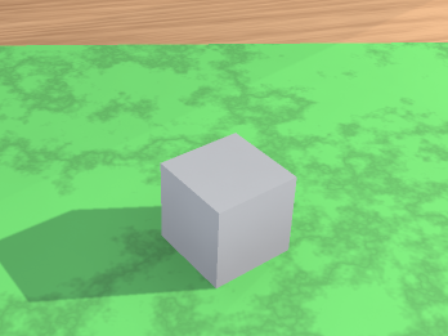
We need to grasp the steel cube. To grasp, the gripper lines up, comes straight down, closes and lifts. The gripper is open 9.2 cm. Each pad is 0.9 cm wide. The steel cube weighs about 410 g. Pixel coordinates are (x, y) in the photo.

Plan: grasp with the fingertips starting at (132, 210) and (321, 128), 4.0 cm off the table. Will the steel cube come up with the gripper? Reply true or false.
false
